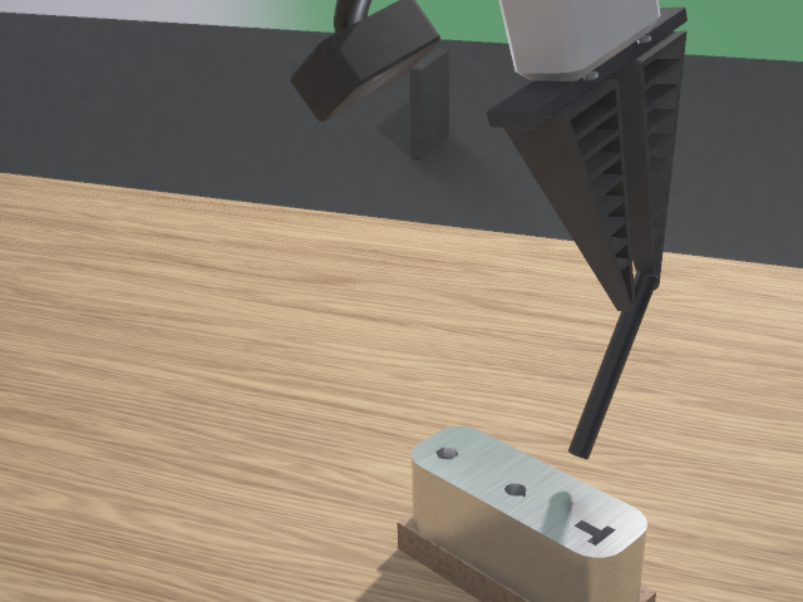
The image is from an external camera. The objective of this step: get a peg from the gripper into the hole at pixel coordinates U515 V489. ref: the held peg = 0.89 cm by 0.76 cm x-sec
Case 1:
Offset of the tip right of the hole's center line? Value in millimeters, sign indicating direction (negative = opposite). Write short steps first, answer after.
Tip at (576,454), hole at (515,489)
Gap along the axis ≈ 12.1 mm
Pushed straight in, it lands at (574,480)
Its miss has a component of 59.0 px right
Scale that way ≈ 2.51 px/mm
Offset = 59.0 / 2.51 = 23.5 mm
Final answer: 23.5
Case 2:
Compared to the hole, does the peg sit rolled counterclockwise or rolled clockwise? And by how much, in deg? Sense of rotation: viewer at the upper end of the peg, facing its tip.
counterclockwise, 3°
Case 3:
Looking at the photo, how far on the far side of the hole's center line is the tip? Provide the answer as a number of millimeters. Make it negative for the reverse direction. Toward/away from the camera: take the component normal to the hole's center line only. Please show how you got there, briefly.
Tip at (576,454), hole at (515,489)
Gap along the axis ≈ 12.1 mm
Pushed straight in, it lands at (574,480)
Its miss has a component of 13.9 px away from the camera
Scale that way ≈ 1.46 px/mm
Offset = 13.9 / 1.46 = 9.5 mm
Final answer: 9.5
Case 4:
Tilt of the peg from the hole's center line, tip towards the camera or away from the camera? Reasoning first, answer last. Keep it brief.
If it were straight, the peg would be seen about 56° from end-on
It's seen about 80° from end-on
Its upper end leans 80 - 56 = 24° away from the camera, so its tip points towards the camera
Final answer: towards
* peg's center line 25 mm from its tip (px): (598,397)
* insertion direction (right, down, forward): [0.02, 0.90, 0.44]
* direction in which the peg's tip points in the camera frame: [-0.34, 0.94, 0.10]
